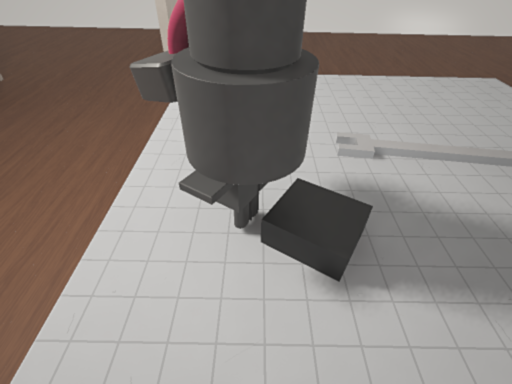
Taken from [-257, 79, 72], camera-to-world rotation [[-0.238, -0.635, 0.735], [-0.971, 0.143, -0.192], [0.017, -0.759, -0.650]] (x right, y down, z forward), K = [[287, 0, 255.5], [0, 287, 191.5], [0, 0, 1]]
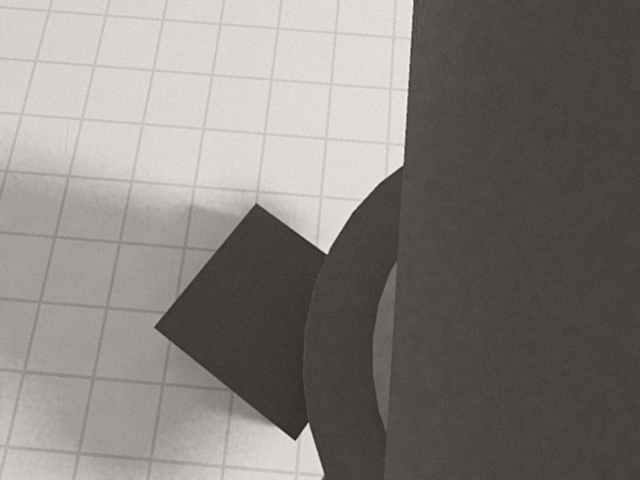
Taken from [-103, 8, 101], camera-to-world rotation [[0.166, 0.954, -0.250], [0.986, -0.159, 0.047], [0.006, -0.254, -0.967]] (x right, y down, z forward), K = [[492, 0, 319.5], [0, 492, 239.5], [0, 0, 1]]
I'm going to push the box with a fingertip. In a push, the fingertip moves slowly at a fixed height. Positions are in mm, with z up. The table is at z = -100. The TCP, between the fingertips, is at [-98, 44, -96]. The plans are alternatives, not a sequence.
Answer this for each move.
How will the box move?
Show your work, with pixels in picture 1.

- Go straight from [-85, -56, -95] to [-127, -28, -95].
Center of mass: [316, 224]
Path: [351, 190] to [344, 229]
Looking along the push, its line passes 21 mm left of the center of mass.
Pushing on the left turns it clockwise.
Answer: It slides, and turns clockwise by about 30° (seen from above).

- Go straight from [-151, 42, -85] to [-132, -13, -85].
Center of mass: [316, 224]
Path: [267, 263] to [333, 227]
Looking along the push, its line passes 11 mm right of the center of mass.
Pushing on the right turns it counterclockwise.
Answer: It slides, and turns counterclockwise by about 20° (seen from above).

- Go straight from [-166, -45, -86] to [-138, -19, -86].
Center of mass: [316, 224]
Path: [398, 258] to [343, 234]
The line of the push goes through the center of mass.
That leaves almost no lever to turn it.
Answer: It slides along with almost no turn.

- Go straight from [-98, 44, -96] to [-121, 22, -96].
Center of mass: [316, 224]
Path: [246, 218] to [281, 234]
Looking along the push, its line passes 17 mm right of the center of mass.
Pushing on the right turns it counterclockwise.
Answer: It slides, and turns counterclockwise by about 5° (seen from above).

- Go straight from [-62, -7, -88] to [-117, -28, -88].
Center of mass: [316, 224]
Path: [293, 176] to [341, 213]
Looking along the push, its line passes 25 mm left of the center of mass.
Pushing on the left turns it clockwise.
Answer: It slides, and turns clockwise by about 30° (seen from above).

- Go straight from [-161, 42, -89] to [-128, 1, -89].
Center of mass: [316, 224]
Path: [271, 281] to [311, 231]
The line of the push goes through the center of mass.
That leaves almost no lever to turn it.
Answer: It slides along with almost no turn.
